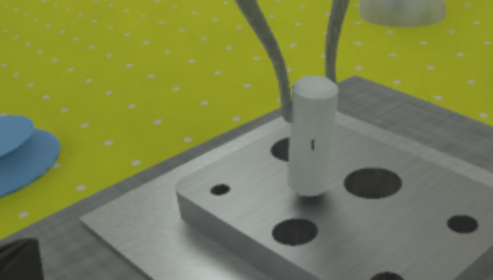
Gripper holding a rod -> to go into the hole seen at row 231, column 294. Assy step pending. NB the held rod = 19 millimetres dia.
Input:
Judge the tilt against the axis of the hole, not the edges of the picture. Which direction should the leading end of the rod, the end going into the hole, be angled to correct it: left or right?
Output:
right
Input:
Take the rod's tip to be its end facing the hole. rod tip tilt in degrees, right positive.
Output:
-6
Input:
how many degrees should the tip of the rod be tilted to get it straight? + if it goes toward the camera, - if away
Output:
+4°
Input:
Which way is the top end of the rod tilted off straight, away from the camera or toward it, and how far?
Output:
Toward the camera, 4 degrees
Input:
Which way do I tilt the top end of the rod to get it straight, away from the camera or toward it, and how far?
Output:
Away from the camera, 4 degrees
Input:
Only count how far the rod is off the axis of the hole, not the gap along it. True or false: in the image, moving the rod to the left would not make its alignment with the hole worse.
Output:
True
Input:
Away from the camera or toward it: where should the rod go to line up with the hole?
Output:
Toward it
